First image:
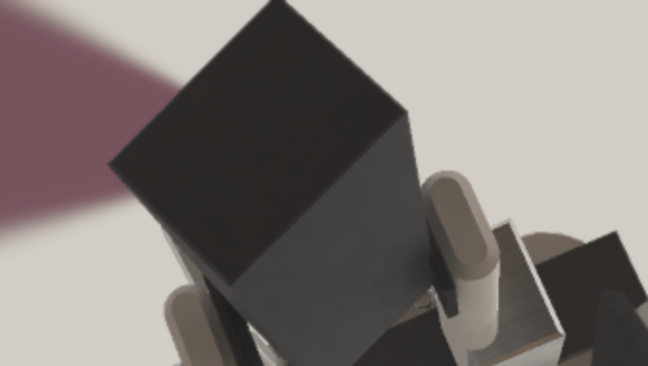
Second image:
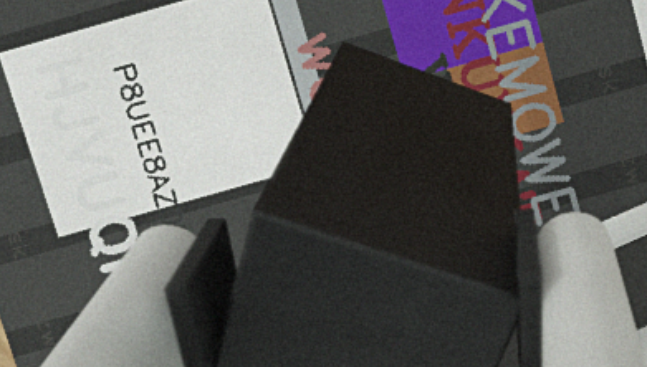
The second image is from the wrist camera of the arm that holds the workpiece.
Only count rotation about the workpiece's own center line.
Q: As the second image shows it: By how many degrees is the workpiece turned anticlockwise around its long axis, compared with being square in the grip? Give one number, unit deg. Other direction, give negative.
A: -22.2
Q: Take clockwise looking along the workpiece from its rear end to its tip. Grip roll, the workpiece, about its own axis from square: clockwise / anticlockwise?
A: Clockwise
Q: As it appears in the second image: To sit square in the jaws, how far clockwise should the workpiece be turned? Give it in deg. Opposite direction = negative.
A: -22.2
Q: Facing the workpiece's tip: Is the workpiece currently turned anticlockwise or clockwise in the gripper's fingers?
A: Anticlockwise
